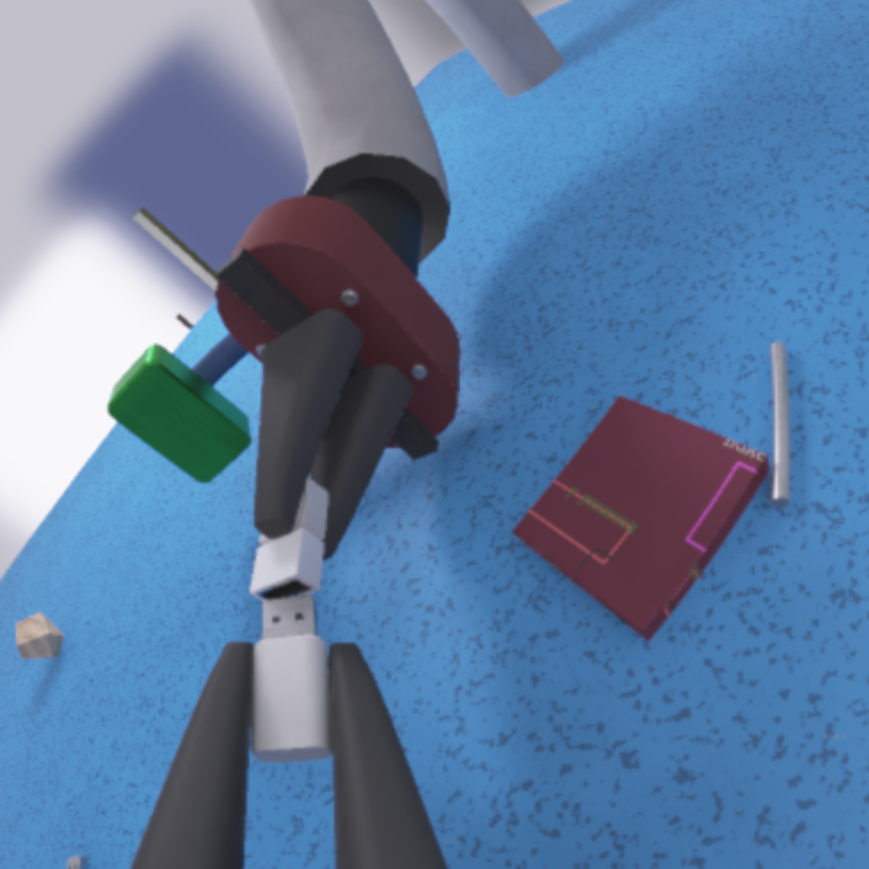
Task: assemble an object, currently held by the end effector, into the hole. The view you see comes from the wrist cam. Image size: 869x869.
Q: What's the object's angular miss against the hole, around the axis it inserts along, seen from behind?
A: 29.4 degrees clockwise
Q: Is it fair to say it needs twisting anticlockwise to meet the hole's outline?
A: Yes
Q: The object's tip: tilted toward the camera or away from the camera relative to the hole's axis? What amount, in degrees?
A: 2.4 degrees away
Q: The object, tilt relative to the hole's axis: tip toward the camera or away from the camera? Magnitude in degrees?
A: 2.4 degrees away
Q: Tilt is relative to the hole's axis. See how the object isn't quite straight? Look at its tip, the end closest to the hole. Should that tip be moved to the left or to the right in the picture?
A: Right
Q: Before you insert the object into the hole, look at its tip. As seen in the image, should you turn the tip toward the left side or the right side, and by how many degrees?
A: The right side, 7.0 degrees
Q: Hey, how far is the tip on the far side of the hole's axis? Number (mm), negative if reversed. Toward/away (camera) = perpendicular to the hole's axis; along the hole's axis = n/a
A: 1
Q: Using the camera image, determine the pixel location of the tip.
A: (290, 601)
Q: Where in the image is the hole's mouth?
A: (284, 591)
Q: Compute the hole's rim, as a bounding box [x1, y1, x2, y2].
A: [258, 579, 310, 602]
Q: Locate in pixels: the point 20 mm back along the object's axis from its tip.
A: (291, 679)
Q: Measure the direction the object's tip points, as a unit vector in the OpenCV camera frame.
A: [-0.02, -0.66, 0.75]
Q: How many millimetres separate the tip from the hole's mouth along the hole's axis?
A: 2 mm
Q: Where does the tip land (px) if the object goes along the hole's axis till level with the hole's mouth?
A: (290, 595)
